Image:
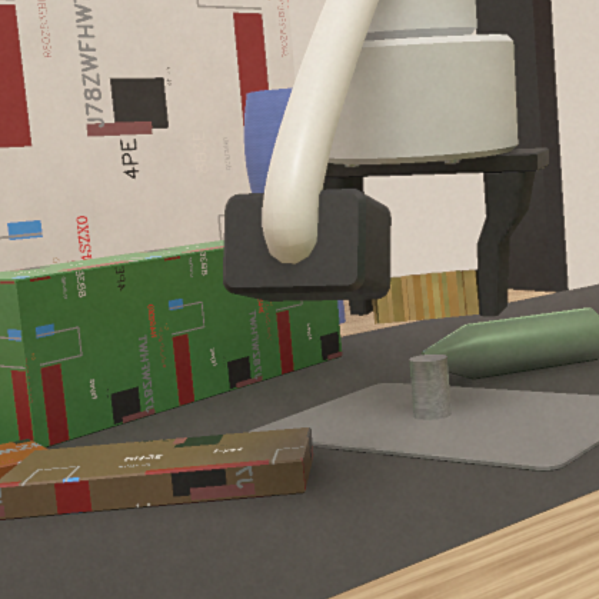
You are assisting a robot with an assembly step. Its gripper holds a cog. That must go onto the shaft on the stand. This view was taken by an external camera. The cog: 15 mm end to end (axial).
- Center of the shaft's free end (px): (428, 357)
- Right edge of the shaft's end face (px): (447, 356)
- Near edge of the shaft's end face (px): (428, 361)
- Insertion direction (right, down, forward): [0.07, 0.99, 0.12]
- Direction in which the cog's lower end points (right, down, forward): [0.10, 0.99, -0.03]
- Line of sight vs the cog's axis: 90°
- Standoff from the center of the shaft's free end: 14 mm
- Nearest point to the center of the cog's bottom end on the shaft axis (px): (425, 317)
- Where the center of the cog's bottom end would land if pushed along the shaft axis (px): (435, 358)
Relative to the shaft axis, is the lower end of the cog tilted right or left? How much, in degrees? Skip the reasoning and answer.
Right, 1°
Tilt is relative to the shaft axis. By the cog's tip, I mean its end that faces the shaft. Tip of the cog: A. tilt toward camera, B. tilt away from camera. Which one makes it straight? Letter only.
B
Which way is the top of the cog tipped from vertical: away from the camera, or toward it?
away
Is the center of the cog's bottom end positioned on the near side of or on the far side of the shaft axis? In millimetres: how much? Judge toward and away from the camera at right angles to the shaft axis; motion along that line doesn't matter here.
Unclear from this view: somewhere between 8 mm to the near side and 4 mm to the far side. A closer look or another angle would help.
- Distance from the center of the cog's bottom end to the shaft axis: 4 mm
